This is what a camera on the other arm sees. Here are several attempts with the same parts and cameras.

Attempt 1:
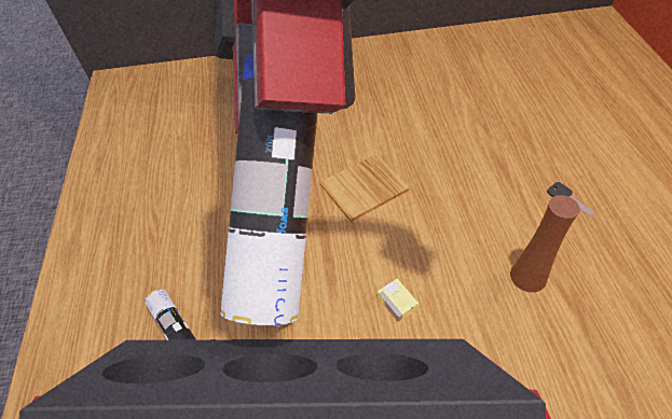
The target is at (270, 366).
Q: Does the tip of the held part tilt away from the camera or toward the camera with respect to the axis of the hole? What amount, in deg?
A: away, 2 degrees
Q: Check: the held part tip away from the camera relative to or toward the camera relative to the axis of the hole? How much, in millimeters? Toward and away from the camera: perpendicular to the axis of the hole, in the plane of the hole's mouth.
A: away, 15.8 mm
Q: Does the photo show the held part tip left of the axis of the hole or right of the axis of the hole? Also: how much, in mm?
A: left, 3.0 mm
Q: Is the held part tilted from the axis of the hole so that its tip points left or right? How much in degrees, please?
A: left, 4 degrees
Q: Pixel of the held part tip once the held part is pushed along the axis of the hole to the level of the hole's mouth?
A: (259, 349)

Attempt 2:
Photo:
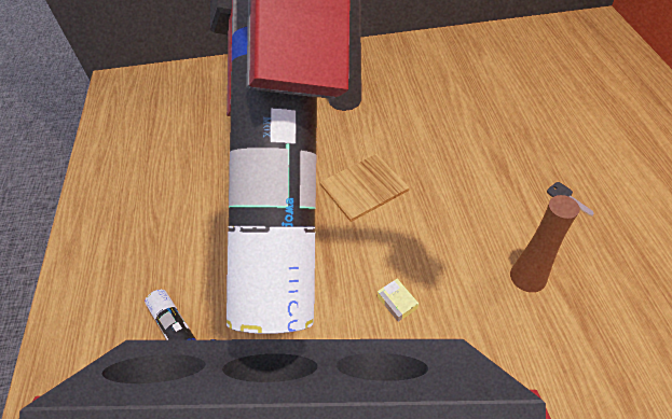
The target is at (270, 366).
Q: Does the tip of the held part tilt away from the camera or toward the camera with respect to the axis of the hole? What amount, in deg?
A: 0 degrees
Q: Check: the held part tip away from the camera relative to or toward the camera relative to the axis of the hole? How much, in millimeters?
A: 0.0 mm
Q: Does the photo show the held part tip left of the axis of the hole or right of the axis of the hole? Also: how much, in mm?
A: left, 0.2 mm
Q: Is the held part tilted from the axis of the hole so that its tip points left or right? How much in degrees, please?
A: 0 degrees
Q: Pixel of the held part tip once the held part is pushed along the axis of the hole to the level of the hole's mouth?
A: (269, 366)

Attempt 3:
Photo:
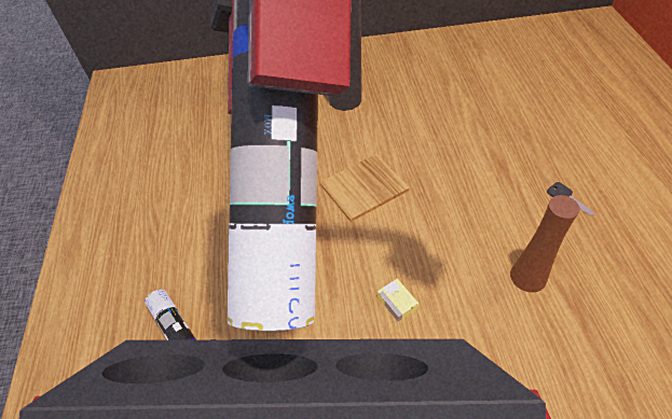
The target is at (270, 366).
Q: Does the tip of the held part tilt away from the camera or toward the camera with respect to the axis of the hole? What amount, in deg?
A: 0 degrees
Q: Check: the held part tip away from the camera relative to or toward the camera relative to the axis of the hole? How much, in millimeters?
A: 0.0 mm
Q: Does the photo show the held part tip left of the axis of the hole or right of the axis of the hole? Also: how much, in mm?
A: 0.0 mm
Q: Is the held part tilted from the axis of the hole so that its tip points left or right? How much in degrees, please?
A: 0 degrees
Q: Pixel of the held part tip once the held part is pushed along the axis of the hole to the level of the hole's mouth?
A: (270, 366)
